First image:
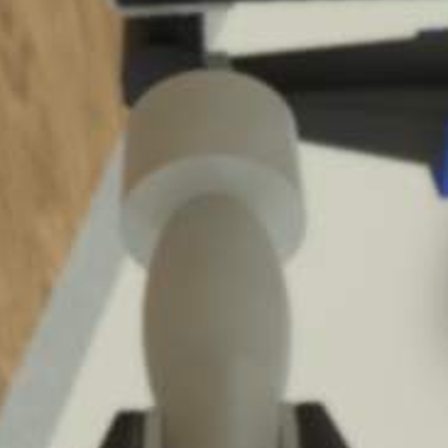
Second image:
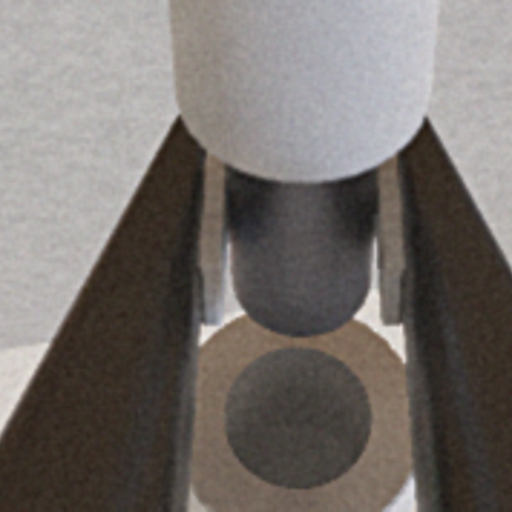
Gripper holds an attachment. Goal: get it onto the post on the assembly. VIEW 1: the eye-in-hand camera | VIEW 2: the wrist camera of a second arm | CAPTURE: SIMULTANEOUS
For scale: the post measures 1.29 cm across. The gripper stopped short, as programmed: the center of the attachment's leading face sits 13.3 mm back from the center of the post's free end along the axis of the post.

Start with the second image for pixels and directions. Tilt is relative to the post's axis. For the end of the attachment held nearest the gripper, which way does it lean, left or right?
left
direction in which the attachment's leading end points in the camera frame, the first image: [-0.05, -0.66, 0.75]
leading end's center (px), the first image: [210, 138]
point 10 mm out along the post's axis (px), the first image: [165, 125]
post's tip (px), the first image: [164, 80]
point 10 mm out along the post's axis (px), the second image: [301, 335]
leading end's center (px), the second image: [297, 415]
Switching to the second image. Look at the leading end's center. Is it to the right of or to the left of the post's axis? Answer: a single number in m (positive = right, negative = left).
0.000
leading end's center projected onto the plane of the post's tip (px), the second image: [298, 334]
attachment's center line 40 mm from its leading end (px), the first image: [218, 368]
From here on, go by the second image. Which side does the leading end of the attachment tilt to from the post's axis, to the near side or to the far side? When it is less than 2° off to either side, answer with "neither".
neither
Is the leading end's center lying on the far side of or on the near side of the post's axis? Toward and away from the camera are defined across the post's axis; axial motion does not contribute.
near side
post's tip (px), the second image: [301, 273]
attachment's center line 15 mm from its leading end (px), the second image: [293, 491]
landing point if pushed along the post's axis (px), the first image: [206, 77]
